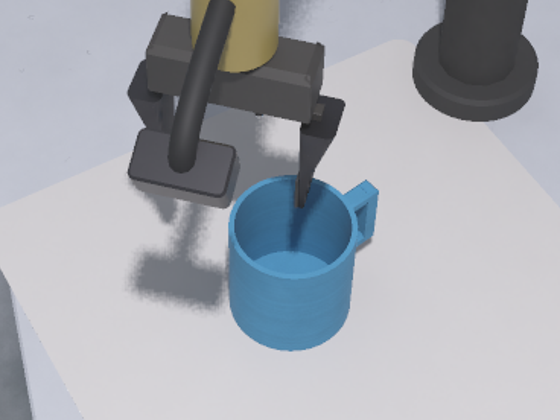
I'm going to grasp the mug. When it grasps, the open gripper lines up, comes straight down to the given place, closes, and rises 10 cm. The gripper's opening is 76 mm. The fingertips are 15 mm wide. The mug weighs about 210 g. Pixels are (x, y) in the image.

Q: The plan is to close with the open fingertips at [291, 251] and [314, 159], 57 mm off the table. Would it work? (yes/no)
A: yes
